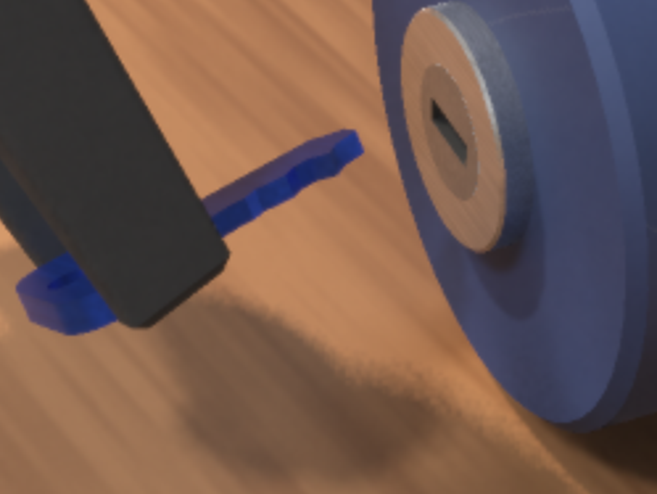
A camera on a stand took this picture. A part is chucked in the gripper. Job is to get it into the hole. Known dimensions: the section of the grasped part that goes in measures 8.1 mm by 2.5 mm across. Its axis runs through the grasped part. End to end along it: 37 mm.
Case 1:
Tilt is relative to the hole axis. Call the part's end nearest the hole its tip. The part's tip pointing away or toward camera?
away
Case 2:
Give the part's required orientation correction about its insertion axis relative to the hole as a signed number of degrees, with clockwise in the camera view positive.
30°
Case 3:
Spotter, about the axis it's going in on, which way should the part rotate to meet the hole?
Clockwise
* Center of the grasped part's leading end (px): [355, 140]
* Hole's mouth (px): [449, 132]
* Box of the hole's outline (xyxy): [431, 96, 467, 168]
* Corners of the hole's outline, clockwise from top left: [432, 96], [467, 145], [466, 168], [431, 119]
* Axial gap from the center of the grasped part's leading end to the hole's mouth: 10.5 mm
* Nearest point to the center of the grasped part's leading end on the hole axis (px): [353, 158]
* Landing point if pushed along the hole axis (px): [451, 114]
